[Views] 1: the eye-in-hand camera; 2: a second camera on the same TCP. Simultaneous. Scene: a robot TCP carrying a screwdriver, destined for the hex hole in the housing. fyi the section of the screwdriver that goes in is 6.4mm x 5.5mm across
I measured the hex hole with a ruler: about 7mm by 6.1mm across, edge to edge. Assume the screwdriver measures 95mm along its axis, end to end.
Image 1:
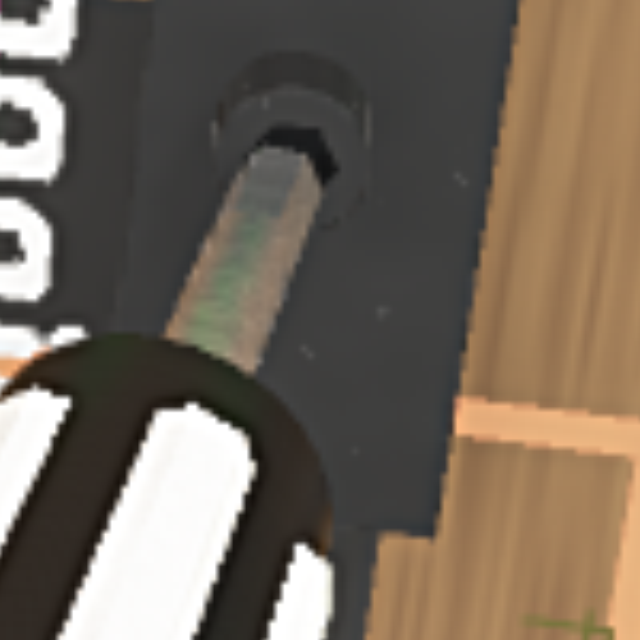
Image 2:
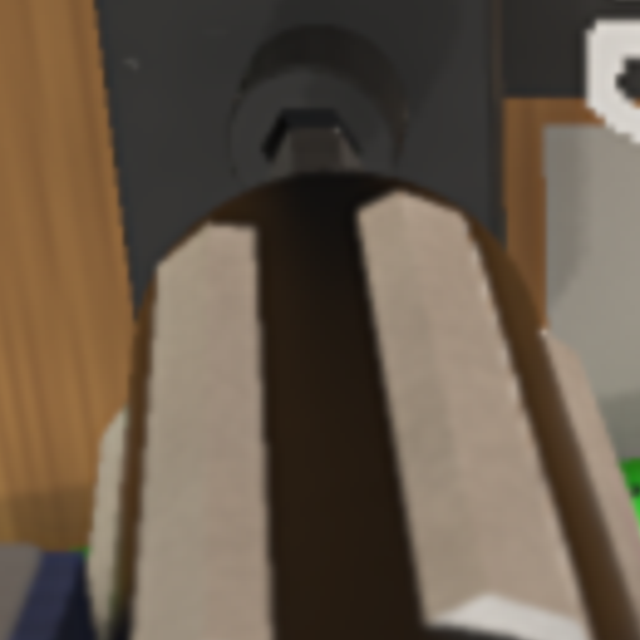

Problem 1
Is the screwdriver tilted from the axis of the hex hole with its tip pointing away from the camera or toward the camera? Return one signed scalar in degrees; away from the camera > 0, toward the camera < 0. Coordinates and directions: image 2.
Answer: 10
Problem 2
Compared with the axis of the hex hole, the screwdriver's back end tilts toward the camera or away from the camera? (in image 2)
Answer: Toward
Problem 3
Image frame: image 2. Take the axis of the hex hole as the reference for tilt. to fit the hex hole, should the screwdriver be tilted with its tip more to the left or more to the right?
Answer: right
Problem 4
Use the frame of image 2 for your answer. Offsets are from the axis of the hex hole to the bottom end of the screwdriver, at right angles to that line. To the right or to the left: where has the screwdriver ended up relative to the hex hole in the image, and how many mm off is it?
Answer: To the right, 0.6 mm
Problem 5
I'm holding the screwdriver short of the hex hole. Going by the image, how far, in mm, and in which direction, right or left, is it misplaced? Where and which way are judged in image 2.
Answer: 0.6 mm, right
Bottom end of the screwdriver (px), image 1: [281, 179]
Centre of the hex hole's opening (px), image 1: [291, 164]
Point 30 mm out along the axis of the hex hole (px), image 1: [279, 353]
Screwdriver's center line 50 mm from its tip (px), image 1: [100, 616]
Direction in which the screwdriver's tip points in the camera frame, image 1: [0.23, -0.35, 0.91]
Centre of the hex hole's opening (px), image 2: [311, 150]
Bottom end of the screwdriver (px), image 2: [315, 167]
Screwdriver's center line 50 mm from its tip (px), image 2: [351, 459]
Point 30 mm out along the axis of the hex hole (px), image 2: [249, 359]
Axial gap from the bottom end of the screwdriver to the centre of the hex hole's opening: 3.0 mm
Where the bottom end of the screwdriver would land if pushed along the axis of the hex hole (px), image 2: [321, 149]
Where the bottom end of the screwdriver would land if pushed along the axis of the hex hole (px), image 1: [282, 163]
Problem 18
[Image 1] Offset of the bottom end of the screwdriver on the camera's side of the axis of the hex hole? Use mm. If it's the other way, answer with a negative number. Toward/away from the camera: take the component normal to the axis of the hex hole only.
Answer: 0.0
